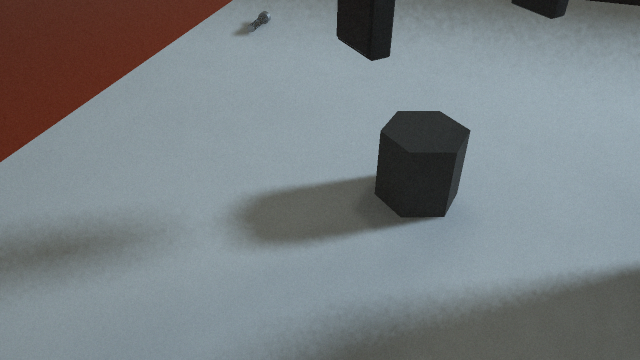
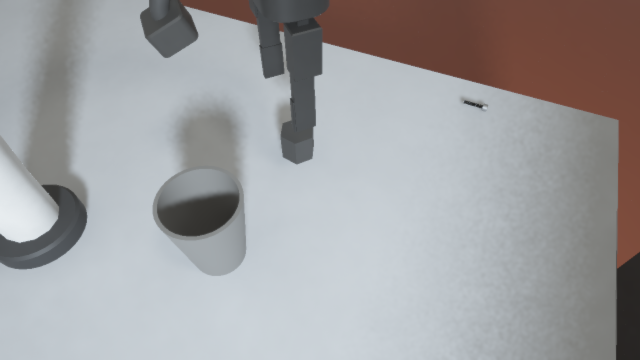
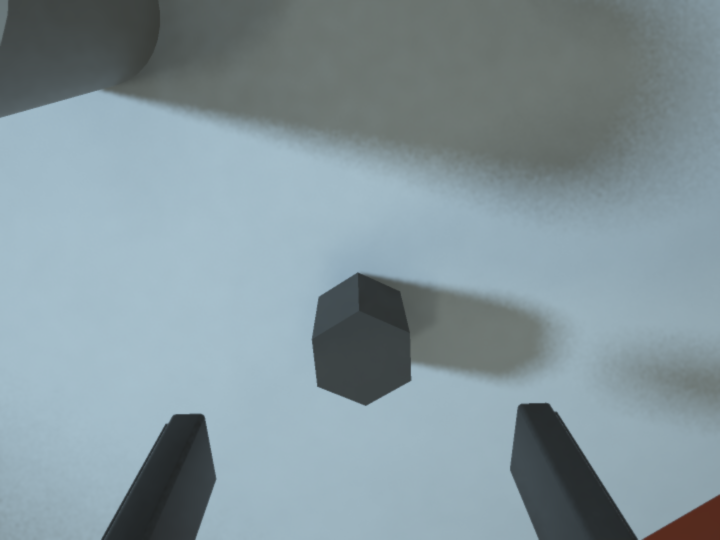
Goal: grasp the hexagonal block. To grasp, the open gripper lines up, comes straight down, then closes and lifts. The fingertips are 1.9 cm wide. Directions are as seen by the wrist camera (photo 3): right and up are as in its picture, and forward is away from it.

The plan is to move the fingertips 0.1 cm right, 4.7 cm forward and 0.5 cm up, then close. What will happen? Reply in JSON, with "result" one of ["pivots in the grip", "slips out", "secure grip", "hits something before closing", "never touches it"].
{"result": "never touches it"}
